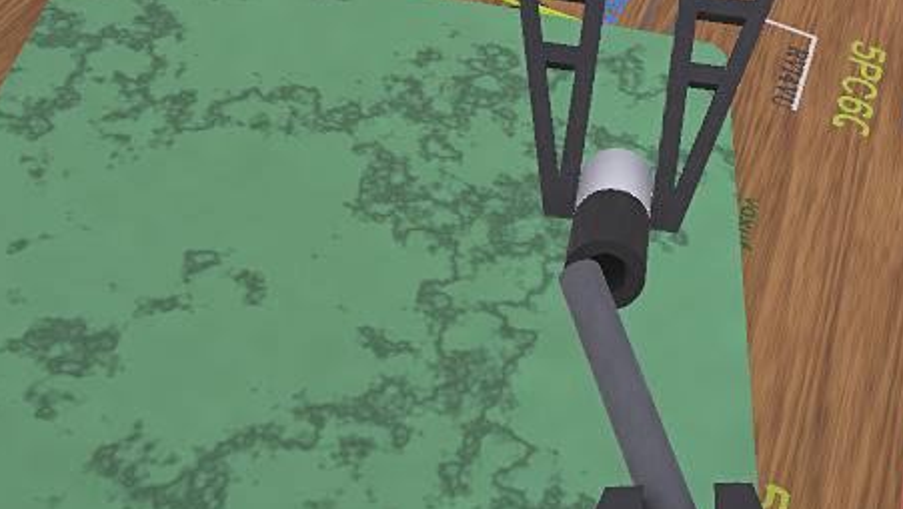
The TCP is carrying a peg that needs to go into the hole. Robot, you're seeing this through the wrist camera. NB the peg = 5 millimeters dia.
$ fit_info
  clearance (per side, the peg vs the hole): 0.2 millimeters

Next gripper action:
Swing the peg's back end 24 degrees to the left and 20 degrees nearer to the camera, pivoting on its tip. Shift the peg 3.0 mm to the right and 1.6 mm further from the camera. Then guide it straight in.
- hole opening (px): (604, 275)
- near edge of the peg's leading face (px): (584, 259)
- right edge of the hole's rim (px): (627, 278)
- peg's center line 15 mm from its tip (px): (620, 382)
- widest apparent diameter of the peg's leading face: 44 px
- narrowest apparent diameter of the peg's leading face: 24 px
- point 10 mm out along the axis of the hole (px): (598, 324)
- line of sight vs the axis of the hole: 32 degrees
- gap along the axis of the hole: 3.0 mm
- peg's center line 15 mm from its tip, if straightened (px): (567, 350)
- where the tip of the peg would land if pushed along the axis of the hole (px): (581, 260)
